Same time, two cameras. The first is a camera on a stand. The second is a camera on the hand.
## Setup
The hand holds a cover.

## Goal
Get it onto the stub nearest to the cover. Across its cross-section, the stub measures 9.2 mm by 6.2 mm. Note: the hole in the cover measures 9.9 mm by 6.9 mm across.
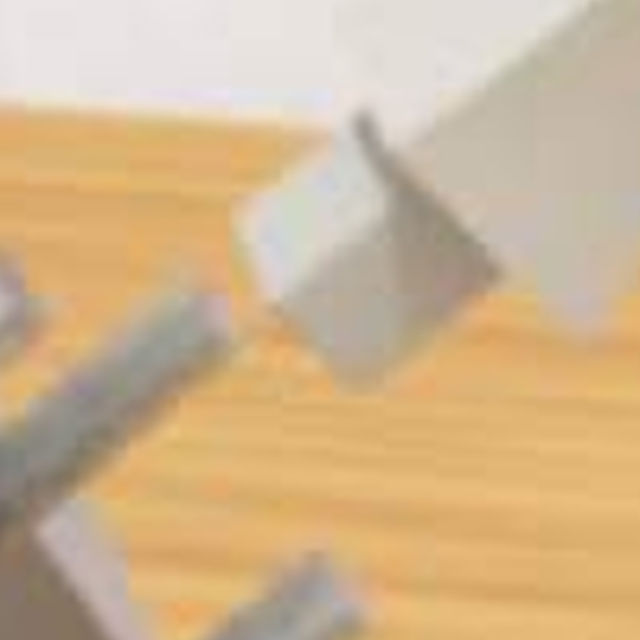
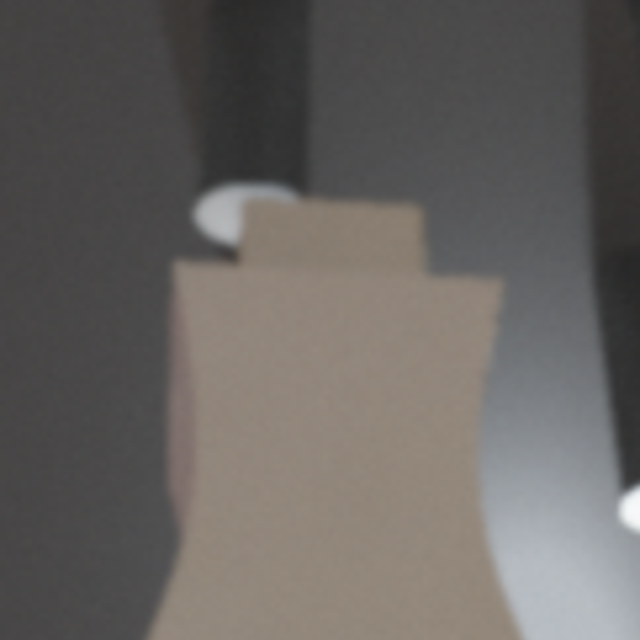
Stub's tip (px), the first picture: [217, 309]
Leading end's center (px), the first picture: [294, 308]
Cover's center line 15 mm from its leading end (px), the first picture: [455, 174]
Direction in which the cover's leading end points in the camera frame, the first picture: [-0.77, 0.64, -0.03]
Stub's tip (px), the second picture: [253, 215]
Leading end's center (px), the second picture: [327, 254]
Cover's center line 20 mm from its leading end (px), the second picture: [327, 437]
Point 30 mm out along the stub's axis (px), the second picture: [242, 492]
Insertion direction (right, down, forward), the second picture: [0.00, -0.71, 0.71]
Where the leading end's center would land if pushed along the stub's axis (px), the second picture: [327, 212]
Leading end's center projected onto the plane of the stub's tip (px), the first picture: [239, 354]

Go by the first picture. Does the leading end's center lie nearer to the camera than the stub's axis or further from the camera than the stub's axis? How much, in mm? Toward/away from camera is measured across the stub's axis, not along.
5 mm nearer

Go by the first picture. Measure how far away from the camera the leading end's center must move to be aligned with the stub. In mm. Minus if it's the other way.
+5

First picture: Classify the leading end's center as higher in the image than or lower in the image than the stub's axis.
Lower

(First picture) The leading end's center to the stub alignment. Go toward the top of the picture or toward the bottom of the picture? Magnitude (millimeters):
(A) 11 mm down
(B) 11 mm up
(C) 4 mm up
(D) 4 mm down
C

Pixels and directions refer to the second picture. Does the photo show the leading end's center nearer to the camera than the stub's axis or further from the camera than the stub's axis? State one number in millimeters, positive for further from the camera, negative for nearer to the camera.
-1
